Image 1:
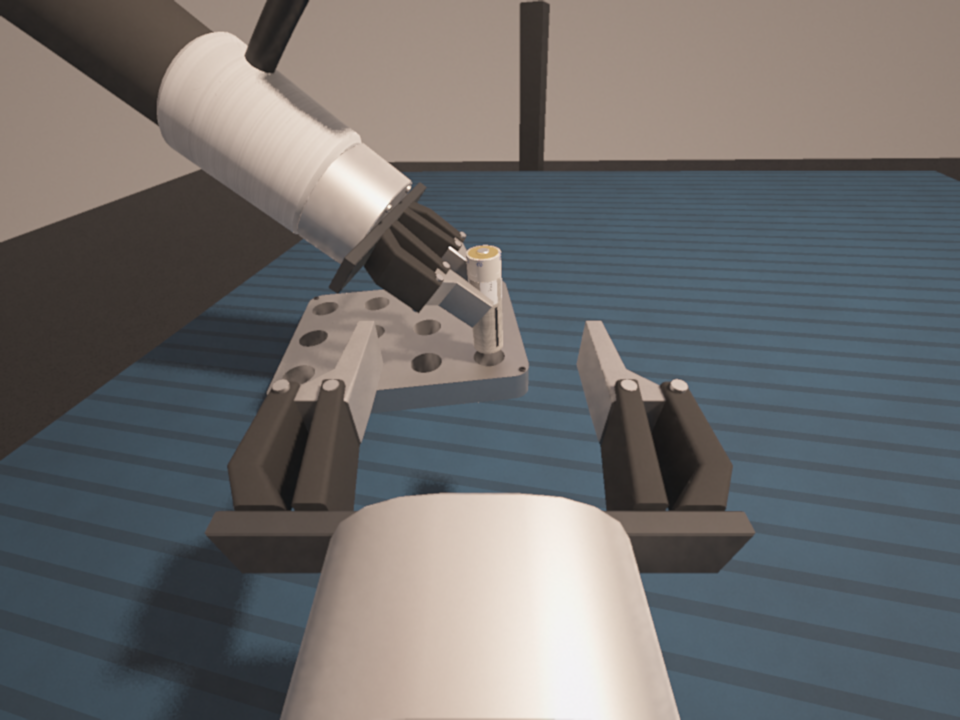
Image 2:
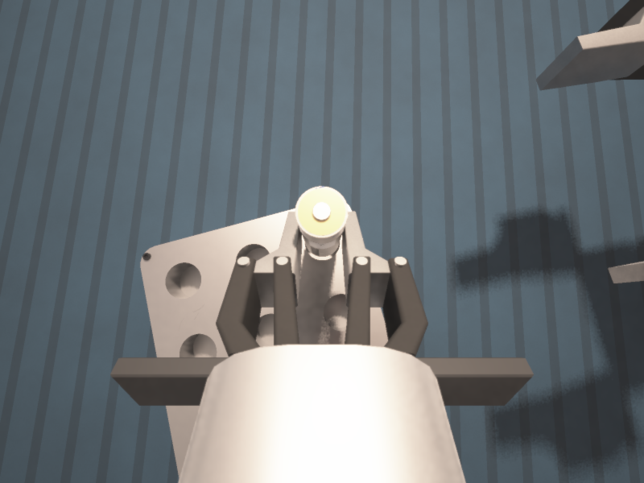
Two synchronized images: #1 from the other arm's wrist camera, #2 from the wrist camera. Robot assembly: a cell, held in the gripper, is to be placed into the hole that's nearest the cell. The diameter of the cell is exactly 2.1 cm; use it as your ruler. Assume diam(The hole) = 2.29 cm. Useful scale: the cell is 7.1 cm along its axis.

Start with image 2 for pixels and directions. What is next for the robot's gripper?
It's lined up and straight, so push it straight in.

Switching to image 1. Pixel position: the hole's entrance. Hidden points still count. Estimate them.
(489, 356)

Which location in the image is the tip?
(488, 345)

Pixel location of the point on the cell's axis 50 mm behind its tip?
(484, 281)

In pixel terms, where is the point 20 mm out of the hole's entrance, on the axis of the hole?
(487, 333)

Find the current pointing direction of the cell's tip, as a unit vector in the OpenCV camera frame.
[0.06, 0.78, 0.62]

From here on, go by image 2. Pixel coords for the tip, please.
(322, 240)

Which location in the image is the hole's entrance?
(322, 242)

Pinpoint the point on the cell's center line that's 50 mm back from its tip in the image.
(321, 222)

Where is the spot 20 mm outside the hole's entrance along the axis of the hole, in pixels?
(322, 237)

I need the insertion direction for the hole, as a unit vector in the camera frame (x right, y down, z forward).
[0.00, 0.16, 0.99]

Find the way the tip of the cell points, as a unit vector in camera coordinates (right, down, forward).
[0.00, 0.16, 0.99]

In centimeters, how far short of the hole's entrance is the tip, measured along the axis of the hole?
1.03 cm

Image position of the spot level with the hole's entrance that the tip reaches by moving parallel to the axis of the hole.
(322, 242)

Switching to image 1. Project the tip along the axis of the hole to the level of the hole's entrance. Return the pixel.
(489, 356)
